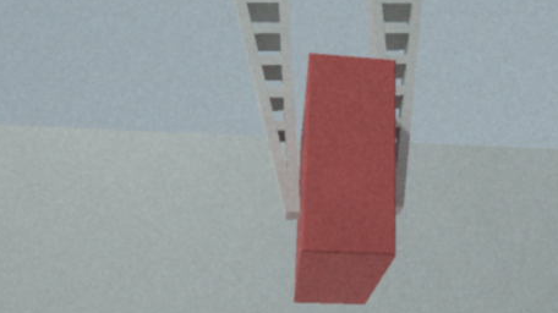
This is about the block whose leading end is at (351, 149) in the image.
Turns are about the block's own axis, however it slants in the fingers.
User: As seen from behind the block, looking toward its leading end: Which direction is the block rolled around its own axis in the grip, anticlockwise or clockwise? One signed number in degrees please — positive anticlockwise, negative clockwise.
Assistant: 5.1

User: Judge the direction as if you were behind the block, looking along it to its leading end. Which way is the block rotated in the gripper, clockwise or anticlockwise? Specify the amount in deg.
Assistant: 5.1 degrees anticlockwise
